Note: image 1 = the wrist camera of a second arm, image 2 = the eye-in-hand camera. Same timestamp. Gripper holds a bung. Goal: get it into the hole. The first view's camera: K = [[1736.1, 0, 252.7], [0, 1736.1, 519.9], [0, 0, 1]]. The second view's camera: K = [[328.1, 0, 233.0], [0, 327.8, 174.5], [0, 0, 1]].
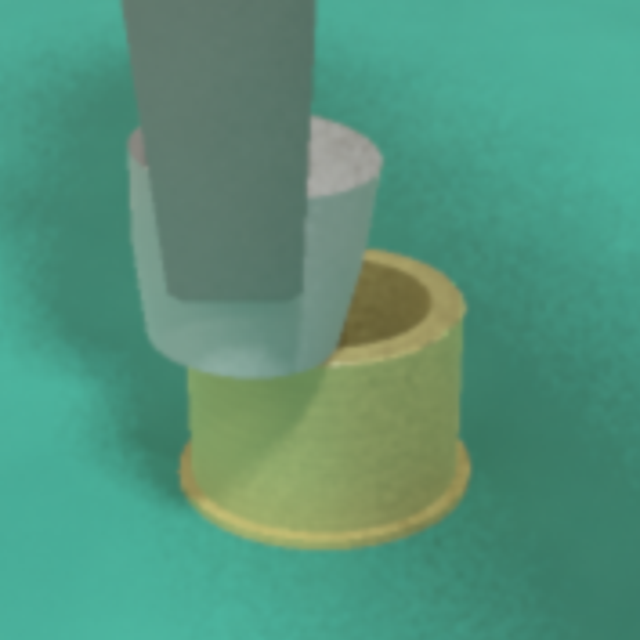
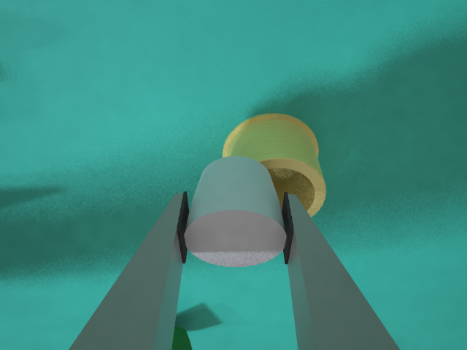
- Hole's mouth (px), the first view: [323, 300]
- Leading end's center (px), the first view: [242, 332]
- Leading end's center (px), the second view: [235, 181]
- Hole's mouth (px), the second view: [275, 197]
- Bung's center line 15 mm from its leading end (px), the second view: [235, 213]
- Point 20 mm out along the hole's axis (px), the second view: [280, 236]
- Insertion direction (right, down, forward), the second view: [0.01, -0.65, 0.76]
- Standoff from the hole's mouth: 3 mm
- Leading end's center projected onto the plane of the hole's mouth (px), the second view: [235, 177]
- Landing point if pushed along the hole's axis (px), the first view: [243, 350]
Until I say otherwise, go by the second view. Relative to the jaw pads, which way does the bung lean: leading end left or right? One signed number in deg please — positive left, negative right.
-0.2
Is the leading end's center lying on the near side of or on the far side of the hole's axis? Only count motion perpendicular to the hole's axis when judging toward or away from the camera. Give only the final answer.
Near side
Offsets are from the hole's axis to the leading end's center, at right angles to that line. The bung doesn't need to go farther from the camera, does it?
Yes, it does.
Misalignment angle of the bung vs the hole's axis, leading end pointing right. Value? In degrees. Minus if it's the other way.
0.7
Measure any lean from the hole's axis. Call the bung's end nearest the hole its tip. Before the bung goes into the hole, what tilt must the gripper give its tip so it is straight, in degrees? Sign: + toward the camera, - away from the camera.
-5.1°
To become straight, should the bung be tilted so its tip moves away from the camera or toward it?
It should be tilted so its tip moves away from the camera.
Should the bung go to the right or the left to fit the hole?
It should go to the right.
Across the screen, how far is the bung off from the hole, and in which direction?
15 mm to the left
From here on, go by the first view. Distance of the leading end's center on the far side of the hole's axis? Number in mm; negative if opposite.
-16
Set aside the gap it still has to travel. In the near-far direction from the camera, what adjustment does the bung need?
Move it farther from the camera.
